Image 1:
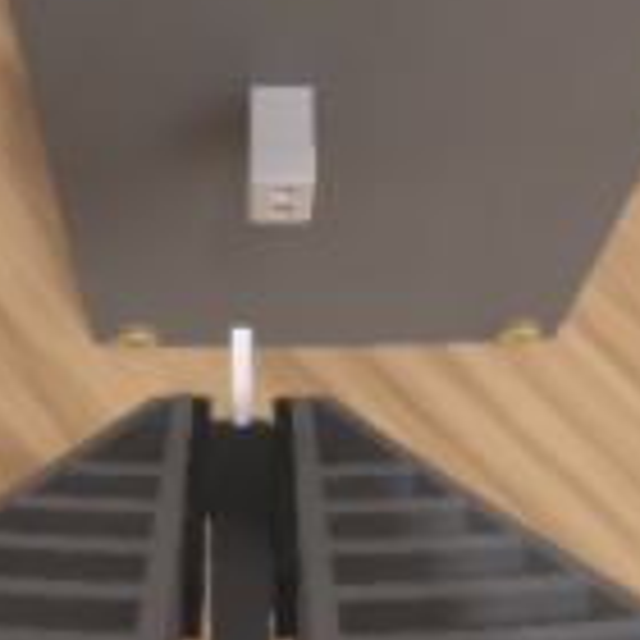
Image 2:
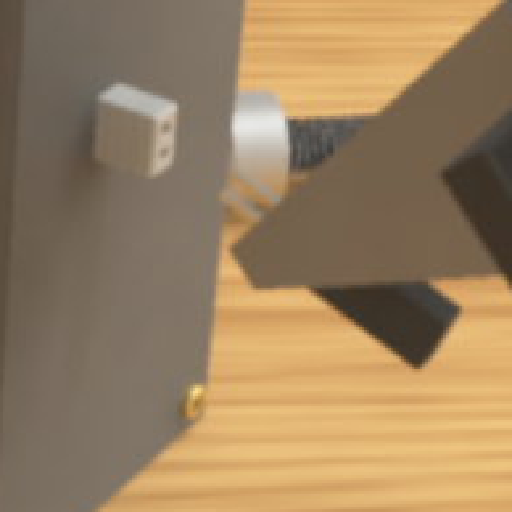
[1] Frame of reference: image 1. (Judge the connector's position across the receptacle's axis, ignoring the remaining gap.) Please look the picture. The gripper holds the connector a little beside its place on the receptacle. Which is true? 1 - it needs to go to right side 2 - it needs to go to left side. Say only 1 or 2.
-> 1
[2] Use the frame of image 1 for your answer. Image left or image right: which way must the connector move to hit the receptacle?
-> Image right
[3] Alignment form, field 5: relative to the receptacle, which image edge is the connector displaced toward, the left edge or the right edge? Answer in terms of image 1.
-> Left edge
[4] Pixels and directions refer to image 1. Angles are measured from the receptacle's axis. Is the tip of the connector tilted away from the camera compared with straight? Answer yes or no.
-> no
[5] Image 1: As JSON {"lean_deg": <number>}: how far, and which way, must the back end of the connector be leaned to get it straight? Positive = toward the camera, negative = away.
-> {"lean_deg": 20}
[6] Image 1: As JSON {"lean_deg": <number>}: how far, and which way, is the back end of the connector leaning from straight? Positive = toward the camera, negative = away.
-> {"lean_deg": -20}
